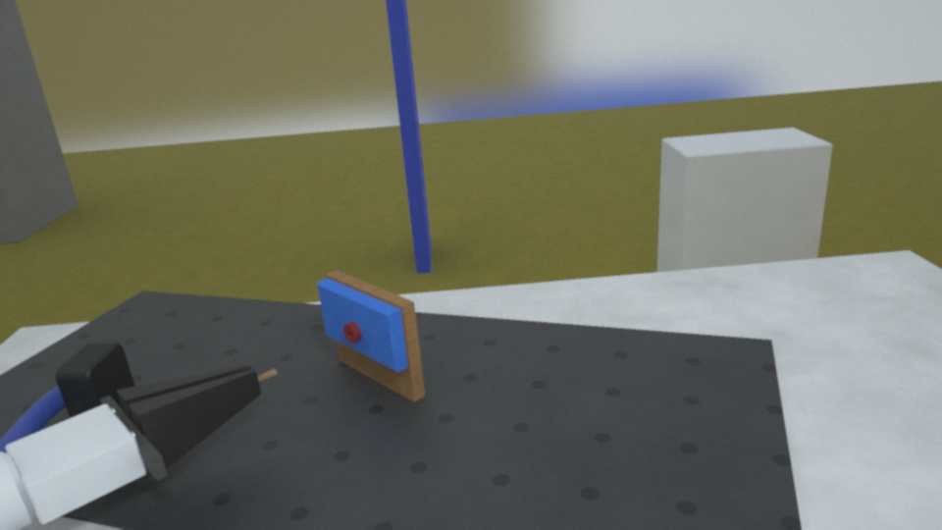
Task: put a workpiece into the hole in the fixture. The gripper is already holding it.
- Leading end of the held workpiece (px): (275, 371)
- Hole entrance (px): (349, 334)
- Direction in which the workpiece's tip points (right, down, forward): [0.73, -0.32, 0.60]
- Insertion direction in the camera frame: [0.71, -0.33, 0.63]

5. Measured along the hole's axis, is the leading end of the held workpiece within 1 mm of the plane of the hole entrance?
No
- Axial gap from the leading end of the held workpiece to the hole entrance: 60.2 mm
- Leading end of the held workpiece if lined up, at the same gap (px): (274, 369)
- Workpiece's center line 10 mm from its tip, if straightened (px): (261, 378)
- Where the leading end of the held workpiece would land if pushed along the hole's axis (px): (350, 336)
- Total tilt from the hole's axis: 2°
